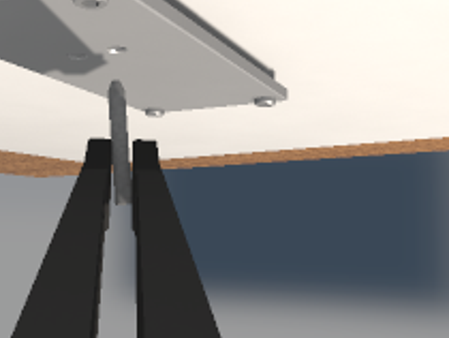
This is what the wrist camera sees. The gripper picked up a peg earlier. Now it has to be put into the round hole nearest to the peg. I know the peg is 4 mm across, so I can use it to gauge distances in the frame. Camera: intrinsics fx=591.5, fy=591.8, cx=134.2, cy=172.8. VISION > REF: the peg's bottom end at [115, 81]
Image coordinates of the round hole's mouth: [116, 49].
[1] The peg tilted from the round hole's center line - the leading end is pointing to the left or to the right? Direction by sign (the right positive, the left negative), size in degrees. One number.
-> -5

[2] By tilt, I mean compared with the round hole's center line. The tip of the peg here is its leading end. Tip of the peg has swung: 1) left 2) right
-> 1

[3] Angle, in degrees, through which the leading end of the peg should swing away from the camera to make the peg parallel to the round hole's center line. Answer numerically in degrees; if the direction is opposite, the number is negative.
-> 0
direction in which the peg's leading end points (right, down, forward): [-0.07, -0.99, 0.09]
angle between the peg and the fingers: 61°
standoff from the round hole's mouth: 7 mm
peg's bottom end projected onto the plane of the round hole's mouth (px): [116, 50]
